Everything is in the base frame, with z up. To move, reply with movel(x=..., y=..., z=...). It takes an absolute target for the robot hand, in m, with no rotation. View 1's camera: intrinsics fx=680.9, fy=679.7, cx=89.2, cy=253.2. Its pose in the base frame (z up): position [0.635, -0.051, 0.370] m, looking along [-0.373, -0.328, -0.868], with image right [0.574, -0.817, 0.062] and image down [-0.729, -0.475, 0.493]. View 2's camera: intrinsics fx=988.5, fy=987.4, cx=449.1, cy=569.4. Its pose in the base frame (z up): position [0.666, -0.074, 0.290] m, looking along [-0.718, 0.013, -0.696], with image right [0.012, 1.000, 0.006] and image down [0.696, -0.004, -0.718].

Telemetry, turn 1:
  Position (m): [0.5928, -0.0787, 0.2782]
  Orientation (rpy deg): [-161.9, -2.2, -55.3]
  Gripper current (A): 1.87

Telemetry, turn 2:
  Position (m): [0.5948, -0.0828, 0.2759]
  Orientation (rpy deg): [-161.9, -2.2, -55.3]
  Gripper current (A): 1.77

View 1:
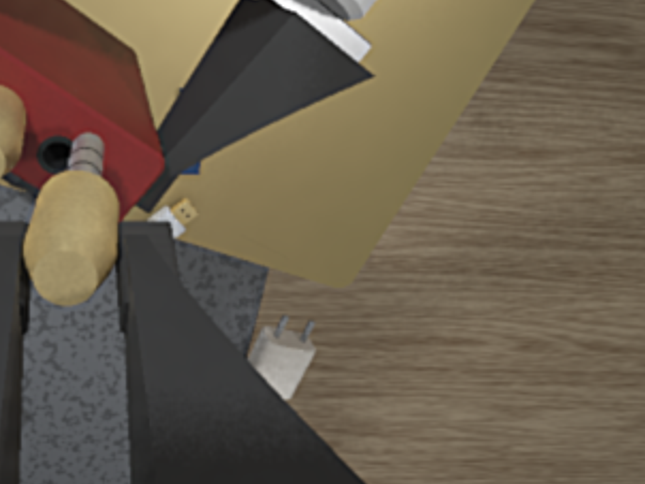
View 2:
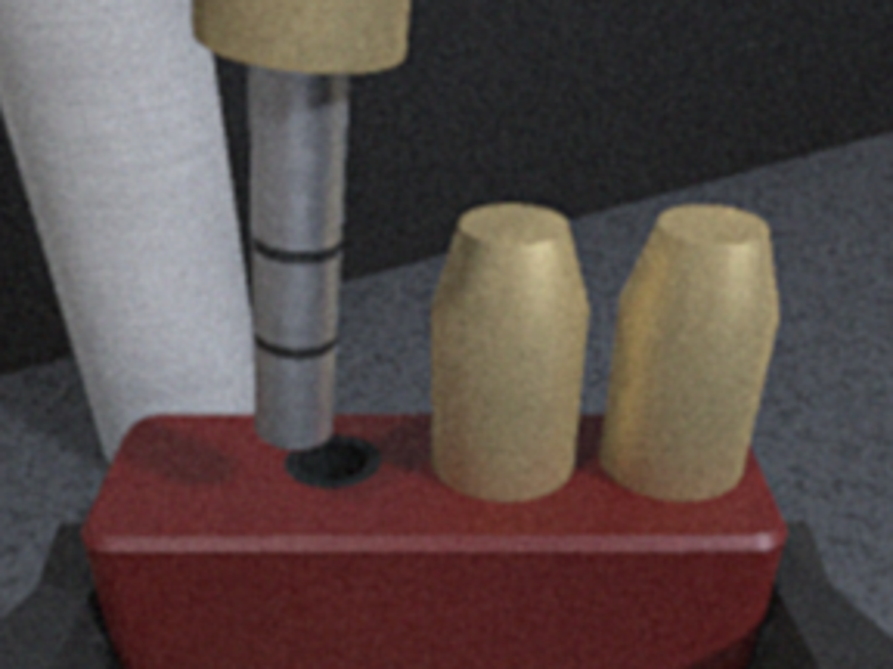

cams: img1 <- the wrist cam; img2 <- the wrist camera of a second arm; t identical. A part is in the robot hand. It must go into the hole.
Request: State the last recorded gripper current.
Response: 1.77 A
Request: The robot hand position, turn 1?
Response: [0.5928, -0.0787, 0.2782]
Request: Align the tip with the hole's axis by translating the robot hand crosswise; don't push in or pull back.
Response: movel(x=0.5866, y=-0.0807, z=0.2753)
